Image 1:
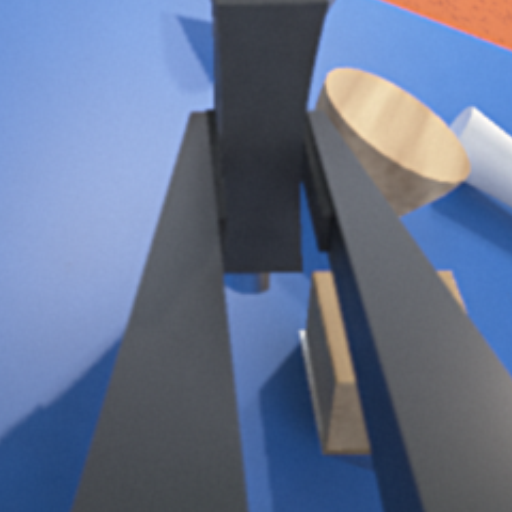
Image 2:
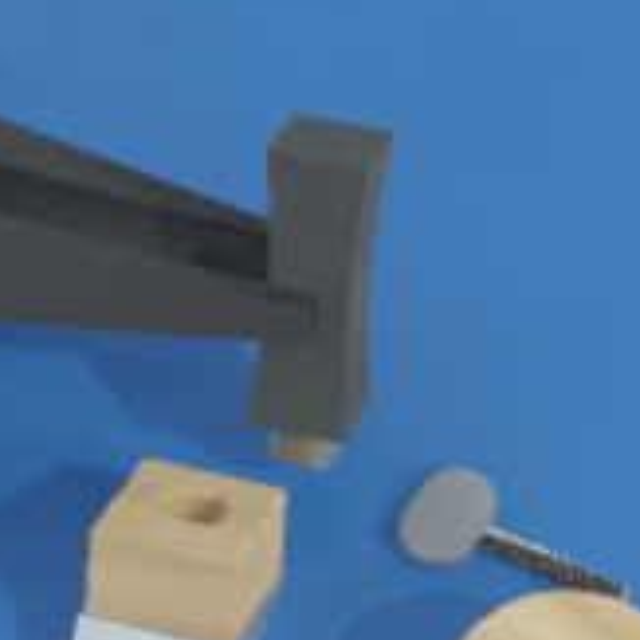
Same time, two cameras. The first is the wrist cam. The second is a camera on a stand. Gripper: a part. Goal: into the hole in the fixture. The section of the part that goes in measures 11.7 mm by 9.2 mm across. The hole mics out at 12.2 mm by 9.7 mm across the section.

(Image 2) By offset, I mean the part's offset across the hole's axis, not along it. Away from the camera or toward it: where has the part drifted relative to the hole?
Away from it

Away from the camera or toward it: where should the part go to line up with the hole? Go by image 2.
Toward it

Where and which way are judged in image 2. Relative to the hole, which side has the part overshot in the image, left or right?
Right
